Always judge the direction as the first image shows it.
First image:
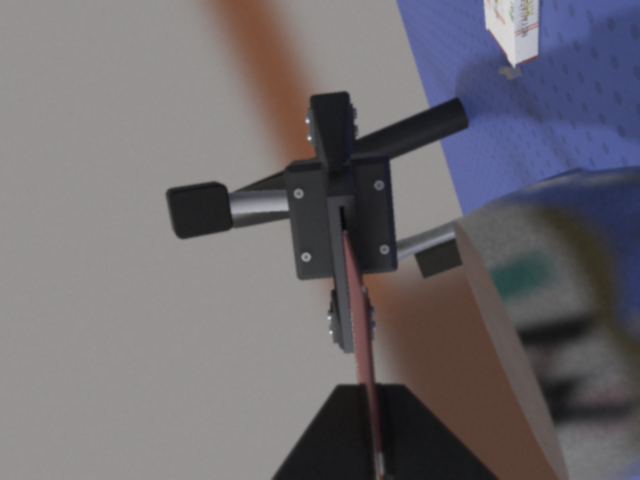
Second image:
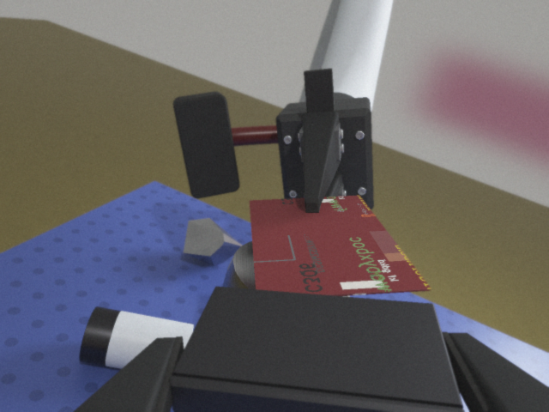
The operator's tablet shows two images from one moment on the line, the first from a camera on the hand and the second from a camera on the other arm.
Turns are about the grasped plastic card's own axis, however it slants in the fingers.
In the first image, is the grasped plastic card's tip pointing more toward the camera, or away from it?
away

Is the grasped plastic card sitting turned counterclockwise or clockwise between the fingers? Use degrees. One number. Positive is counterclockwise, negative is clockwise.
5

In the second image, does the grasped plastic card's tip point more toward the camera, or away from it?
toward
